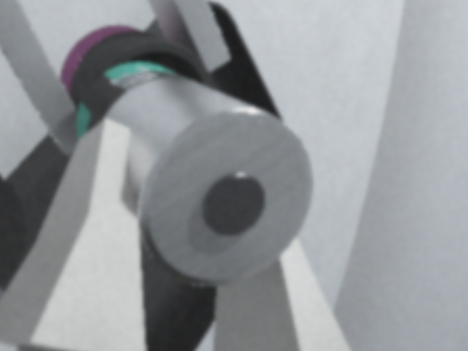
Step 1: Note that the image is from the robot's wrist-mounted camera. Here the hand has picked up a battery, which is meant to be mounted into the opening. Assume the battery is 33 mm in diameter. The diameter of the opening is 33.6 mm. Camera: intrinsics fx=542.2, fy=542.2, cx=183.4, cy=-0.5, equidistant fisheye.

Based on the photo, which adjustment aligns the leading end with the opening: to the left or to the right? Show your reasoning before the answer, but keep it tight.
Leading end at (136, 122), opening at (154, 109)
Gap along the axis ≈ 3.9 mm
Pushed straight in, it lands at (131, 118)
Its miss has a component of 23.8 px to the left
Scale that way ≈ 3.35 px/mm
Offset = 23.8 / 3.35 = 7.1 mm
Answer: Right
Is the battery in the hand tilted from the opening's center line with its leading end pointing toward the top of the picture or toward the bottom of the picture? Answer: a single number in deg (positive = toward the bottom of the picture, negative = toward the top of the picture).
4
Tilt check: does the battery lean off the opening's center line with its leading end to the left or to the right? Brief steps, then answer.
Leading end at (136, 122)
50 mm back along its center line: (207, 183)
If it were straight, that would be at (230, 196)
The difference has a component of 22.8 px to the left
At about 4.72 px/mm, that's 22.8 / 4.72 = 4.8 mm
Its tail end leans asin(4.8 / 50) = 6° that way, so its leading end points to the right
Answer: Right
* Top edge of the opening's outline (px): (154, 51)
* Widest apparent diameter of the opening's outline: 118 px
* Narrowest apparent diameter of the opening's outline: 104 px
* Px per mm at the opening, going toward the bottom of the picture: 3.4
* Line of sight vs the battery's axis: 21°
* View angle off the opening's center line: 28°
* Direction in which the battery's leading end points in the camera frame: [-0.35, -0.02, 0.94]
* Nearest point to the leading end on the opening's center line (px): (160, 113)
